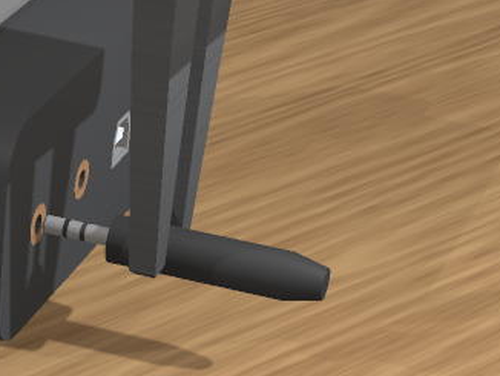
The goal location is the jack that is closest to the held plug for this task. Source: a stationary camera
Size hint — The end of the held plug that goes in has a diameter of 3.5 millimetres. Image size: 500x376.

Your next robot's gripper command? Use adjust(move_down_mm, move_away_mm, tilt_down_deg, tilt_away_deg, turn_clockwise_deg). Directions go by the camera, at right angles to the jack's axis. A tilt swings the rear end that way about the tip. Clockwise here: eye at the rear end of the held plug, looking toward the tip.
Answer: adjust(0.4, -0.5, 0, 0, 0)

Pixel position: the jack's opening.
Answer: (37, 224)

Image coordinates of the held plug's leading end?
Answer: (44, 223)

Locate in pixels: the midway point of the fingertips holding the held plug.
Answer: (158, 258)

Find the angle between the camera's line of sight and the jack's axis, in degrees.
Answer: 73°

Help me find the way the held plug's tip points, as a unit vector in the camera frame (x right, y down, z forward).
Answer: [-0.92, -0.22, 0.31]

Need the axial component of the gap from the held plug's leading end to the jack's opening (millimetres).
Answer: 1.2 mm

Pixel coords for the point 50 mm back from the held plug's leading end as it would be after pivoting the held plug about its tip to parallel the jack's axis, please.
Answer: (295, 278)

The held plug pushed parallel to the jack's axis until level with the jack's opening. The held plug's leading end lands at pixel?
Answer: (39, 222)
